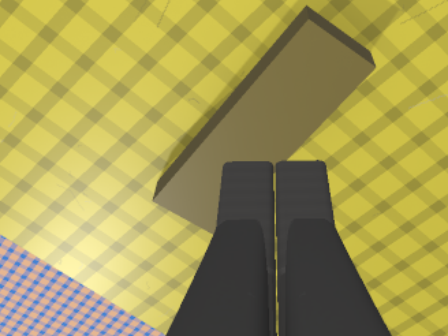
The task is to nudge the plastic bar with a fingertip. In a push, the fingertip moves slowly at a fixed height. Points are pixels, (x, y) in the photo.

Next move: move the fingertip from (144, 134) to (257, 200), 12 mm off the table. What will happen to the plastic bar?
It slides, and turns counterclockwise by about 40° (seen from above).
